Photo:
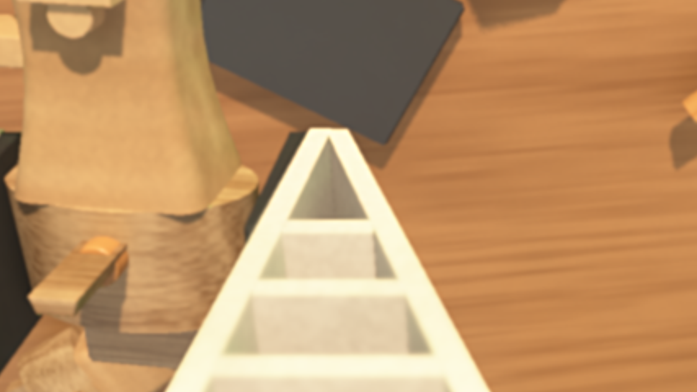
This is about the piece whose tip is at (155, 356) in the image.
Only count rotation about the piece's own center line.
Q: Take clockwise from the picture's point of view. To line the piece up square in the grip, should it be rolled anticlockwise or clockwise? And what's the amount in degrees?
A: anticlockwise, 5 degrees

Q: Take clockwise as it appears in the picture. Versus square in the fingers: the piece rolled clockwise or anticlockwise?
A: clockwise

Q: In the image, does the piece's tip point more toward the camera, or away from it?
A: away
